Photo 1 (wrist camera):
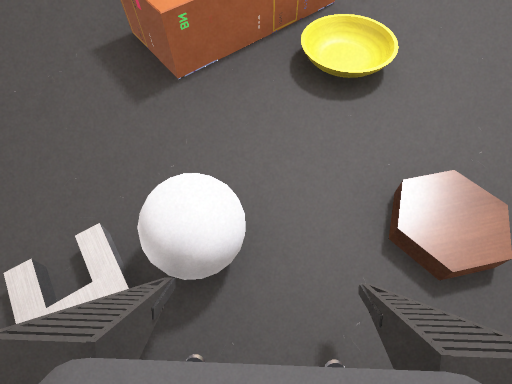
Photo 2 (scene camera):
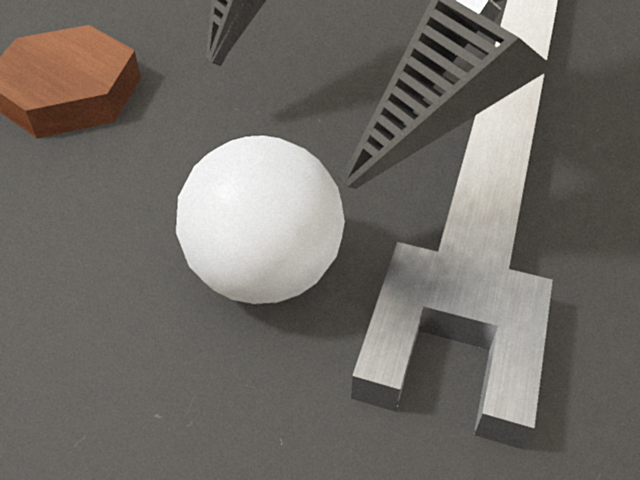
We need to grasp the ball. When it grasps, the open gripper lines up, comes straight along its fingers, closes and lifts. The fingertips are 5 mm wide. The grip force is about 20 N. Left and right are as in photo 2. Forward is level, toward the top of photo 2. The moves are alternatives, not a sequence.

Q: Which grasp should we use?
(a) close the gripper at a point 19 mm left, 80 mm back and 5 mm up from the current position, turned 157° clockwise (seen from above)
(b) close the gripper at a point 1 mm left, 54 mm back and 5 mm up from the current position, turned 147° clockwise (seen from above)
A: (b)

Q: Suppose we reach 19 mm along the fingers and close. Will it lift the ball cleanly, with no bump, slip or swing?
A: No

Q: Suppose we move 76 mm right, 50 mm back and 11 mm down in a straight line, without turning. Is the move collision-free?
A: Yes

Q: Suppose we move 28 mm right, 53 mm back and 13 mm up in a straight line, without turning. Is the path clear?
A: Yes

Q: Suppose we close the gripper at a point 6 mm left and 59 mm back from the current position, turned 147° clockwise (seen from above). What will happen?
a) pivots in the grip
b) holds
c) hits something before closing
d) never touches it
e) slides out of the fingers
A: b

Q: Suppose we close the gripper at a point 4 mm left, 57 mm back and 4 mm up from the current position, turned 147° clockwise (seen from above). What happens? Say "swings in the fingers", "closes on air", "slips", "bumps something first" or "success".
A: success
